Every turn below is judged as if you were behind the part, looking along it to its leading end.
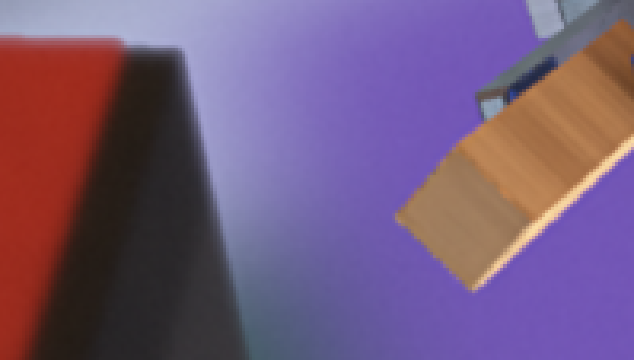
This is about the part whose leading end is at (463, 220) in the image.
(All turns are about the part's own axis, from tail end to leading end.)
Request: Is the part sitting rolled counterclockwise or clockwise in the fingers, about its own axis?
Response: clockwise
